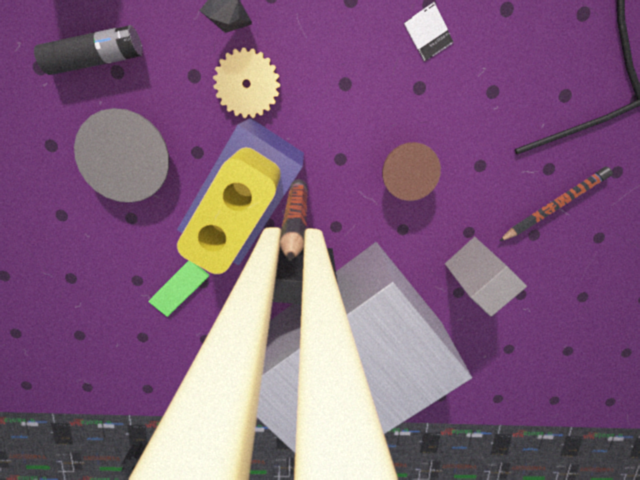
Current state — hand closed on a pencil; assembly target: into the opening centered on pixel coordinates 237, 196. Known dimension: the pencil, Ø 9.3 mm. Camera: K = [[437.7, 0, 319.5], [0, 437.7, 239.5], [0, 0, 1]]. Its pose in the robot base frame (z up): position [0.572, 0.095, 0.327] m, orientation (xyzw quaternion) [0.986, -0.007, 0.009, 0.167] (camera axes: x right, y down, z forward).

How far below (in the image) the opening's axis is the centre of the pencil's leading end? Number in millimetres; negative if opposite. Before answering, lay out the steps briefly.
Leading end at (298, 187), opening at (237, 196)
Gap along the axis ≈ 16.4 mm
Pushed straight in, it lands at (299, 181)
Its miss has a component of 15.3 px toward the top of the picture
Scale that way ≈ 1.72 px/mm
Offset = 15.3 / 1.72 = 8.9 mm
Answer: -8.9
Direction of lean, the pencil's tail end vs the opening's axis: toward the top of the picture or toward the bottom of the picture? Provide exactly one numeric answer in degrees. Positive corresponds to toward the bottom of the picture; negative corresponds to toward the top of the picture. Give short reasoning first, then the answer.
Leading end at (298, 187)
50 mm back along its center line: (295, 213)
If it were straight, that would be at (295, 213)
The difference has a component of 0.0 px toward the bottom of the picture
At about 2.27 px/mm, that's 0.0 / 2.27 = 0.0 mm
Its tail end leans asin(0.0 / 50) = 0° that way
Answer: 0
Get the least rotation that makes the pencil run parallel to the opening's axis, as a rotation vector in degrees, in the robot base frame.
[0, 0, 0]
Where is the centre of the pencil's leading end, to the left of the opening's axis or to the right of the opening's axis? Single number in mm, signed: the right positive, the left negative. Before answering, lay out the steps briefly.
Leading end at (298, 187), opening at (237, 196)
Gap along the axis ≈ 16.4 mm
Pushed straight in, it lands at (299, 181)
Its miss has a component of 62.8 px to the right
Scale that way ≈ 1.75 px/mm
Offset = 62.8 / 1.75 = 35.9 mm
Answer: 35.9
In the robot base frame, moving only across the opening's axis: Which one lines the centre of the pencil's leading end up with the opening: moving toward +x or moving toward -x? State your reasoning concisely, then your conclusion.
Move to the right ≈ -35.8 mm, along [1.00, -0.01, 0.00]
Move toward the bottom of the picture ≈ 8.9 mm, along [-0.01, -1.00, 0.00]
x: -35.8 × 1.0 + 8.9 × -0.01 = -35.9 mm
Answer: -x
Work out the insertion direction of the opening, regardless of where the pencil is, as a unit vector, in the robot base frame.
[0.00, 0.00, -1.00]
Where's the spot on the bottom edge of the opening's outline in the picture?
(238, 211)
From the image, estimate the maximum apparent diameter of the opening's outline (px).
30
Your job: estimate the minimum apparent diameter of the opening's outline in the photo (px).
28
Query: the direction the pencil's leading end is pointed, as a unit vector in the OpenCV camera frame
[-0.02, -0.33, 0.94]
